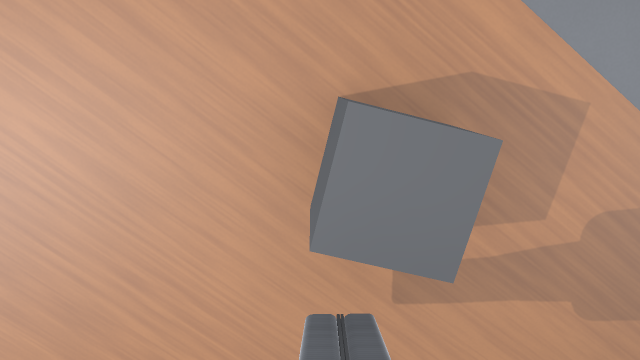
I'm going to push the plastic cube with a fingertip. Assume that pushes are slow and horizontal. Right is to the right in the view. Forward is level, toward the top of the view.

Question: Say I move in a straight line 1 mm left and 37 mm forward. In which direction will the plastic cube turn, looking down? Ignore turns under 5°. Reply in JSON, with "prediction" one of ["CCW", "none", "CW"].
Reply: {"prediction": "CW"}
